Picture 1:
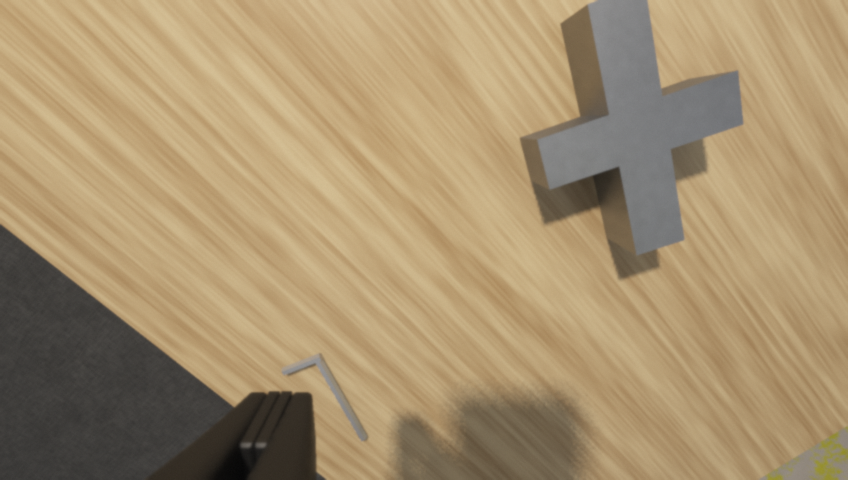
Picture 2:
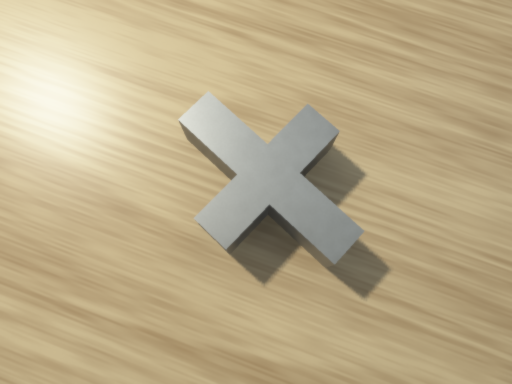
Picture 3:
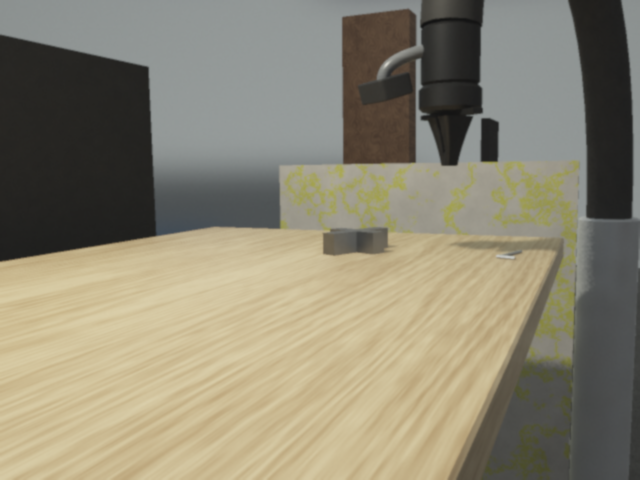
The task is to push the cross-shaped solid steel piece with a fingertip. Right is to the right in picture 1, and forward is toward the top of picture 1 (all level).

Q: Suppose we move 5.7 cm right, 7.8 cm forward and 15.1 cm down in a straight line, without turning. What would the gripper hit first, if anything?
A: The table
